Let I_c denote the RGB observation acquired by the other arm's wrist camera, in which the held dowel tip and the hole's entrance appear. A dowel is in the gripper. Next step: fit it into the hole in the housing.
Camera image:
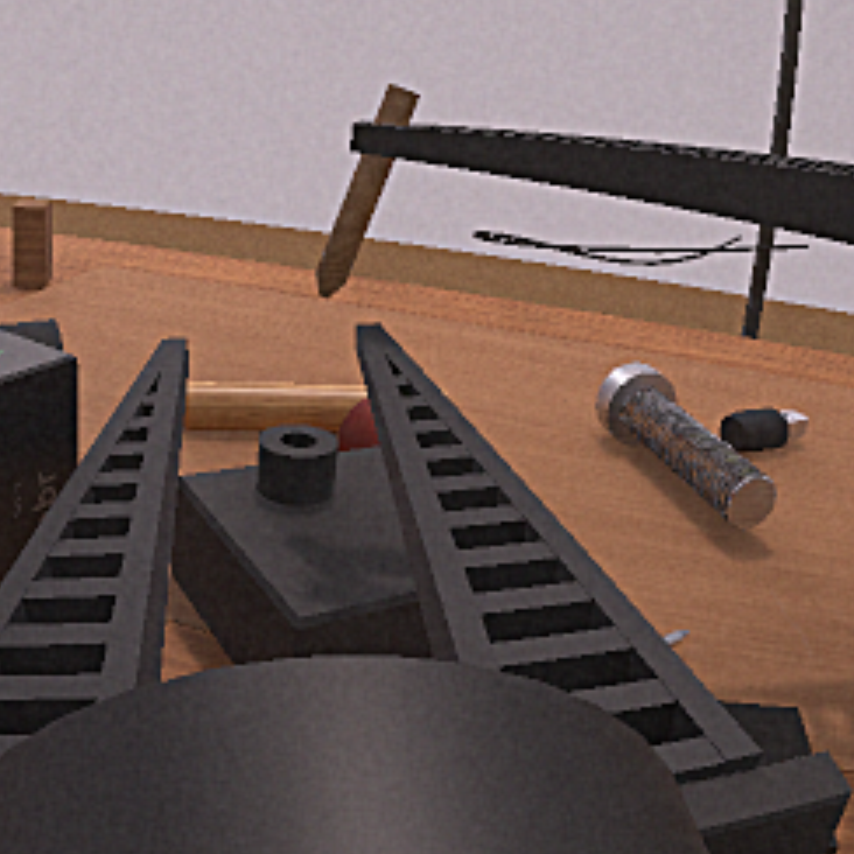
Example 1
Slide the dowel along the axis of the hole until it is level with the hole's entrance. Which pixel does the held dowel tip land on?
(312, 446)

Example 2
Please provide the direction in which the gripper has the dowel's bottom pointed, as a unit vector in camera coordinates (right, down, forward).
[-0.35, 0.90, 0.24]

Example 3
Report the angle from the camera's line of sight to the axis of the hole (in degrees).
66.6°

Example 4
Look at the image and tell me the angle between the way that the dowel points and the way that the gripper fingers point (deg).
74.1°

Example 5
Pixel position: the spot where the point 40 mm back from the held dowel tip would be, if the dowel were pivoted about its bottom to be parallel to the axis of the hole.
(337, 86)

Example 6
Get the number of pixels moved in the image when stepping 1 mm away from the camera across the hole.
2.0

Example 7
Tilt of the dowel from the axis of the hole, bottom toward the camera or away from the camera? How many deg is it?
Toward, 3.5°

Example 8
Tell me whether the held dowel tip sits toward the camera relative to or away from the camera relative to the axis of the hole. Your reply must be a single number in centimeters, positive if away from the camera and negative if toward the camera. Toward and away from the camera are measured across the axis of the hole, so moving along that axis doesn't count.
-0.3

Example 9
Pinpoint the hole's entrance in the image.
(298, 440)

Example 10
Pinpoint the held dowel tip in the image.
(323, 296)

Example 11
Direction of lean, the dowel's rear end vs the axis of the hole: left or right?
Right

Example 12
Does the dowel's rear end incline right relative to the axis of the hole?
Yes

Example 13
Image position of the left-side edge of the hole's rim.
(279, 438)

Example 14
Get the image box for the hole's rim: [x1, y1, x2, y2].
[279, 432, 317, 447]

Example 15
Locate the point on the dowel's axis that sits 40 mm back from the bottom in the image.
(400, 100)
